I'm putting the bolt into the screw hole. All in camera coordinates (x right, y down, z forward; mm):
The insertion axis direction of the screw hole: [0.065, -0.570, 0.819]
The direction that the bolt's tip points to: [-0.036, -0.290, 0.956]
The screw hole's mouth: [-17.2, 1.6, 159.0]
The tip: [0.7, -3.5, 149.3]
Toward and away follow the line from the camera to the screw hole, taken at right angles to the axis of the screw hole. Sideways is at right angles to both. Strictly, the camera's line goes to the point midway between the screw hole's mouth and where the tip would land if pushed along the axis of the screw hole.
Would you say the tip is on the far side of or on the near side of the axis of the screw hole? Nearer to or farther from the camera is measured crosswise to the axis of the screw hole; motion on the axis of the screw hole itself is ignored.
Near side
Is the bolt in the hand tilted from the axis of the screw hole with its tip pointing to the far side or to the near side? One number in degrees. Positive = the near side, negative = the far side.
-19
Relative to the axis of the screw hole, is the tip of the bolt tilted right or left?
Left
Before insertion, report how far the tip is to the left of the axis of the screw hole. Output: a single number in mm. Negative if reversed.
-16.1
